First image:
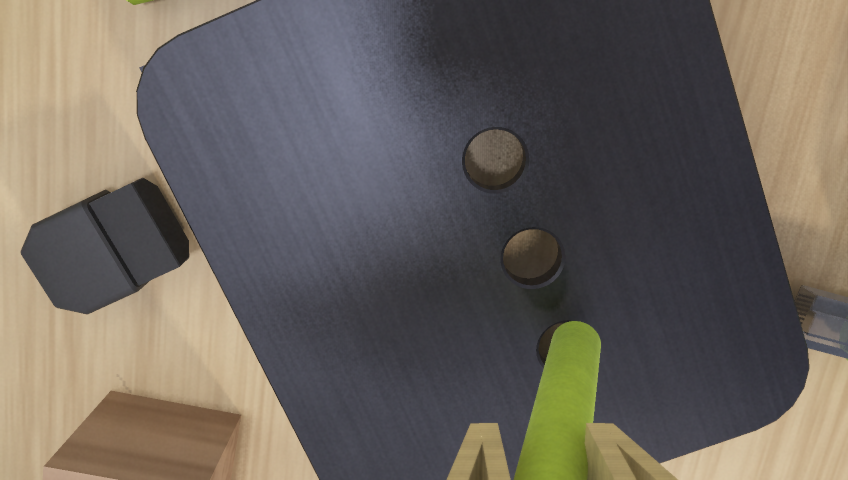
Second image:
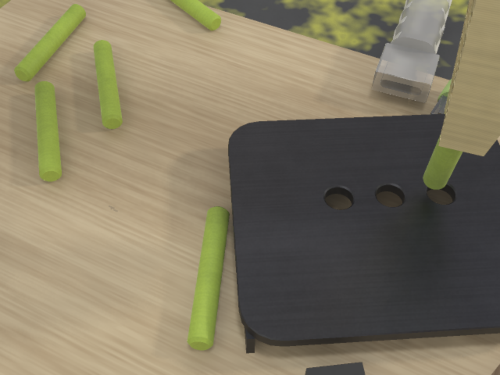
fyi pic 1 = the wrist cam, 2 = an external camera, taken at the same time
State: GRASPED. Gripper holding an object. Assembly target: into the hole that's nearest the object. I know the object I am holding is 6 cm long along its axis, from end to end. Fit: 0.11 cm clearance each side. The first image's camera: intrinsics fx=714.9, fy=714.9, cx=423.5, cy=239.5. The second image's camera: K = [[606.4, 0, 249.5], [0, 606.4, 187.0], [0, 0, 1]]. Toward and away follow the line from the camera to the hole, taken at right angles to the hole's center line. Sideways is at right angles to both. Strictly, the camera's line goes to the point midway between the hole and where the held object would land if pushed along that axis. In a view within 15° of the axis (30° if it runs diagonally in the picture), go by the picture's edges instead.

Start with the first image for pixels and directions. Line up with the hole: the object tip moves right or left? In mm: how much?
Left, 2.3 mm

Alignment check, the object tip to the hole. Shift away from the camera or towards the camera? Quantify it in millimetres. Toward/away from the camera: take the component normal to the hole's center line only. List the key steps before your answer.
The first image: tip at (576, 341), hole at (567, 349)
The second image: tip at (434, 180), hole at (441, 192)
Let g be the gap along the axis, d the offset away from the first image's camera, and s the offset to the right in the first image
s ≈ 2.3 mm
In the first image it looks -0.7 mm out along the axis: 0.45 g + 0.89 d - 0.02 s = -0.7
In the second image it looks 3.6 mm out along the axis: 0.68 g + 0.43 d + 0.6 s = 3.6
Solving: g = 5.5 mm, d = -3.5 mm
Answer: Away, 3.5 mm

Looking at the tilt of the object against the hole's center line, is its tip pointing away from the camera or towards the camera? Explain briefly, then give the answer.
Tip at (576, 341)
30 mm back along its center line: (562, 416)
If it were straight, that would be at (616, 421)
The difference has a component of 22.1 px towards the camera
At about 5.77 px/mm, that's 22.1 / 5.77 = 3.8 mm
Its rear end leans asin(3.8 / 30) = 7° that way, so its tip points away from the camera
Answer: Away

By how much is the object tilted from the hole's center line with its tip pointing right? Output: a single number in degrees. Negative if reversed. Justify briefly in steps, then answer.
Tip at (576, 341)
30 mm back along its center line: (562, 416)
If it were straight, that would be at (616, 421)
The difference has a component of 46.6 px left
At about 6.52 px/mm, that's 46.6 / 6.52 = 7.1 mm
Its rear end leans asin(7.1 / 30) = 14° that way, so its tip points right
Answer: 14
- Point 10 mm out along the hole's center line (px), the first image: (577, 371)
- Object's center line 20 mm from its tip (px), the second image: (445, 156)
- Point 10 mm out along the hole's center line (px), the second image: (448, 176)
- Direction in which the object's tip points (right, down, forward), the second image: [0.08, 0.42, 0.91]
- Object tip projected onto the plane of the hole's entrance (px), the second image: (431, 189)
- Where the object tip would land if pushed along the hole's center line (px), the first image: (570, 330)

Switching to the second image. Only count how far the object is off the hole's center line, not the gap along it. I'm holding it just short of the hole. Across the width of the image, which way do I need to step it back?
To the right.

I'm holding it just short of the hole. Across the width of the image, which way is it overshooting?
To the left.
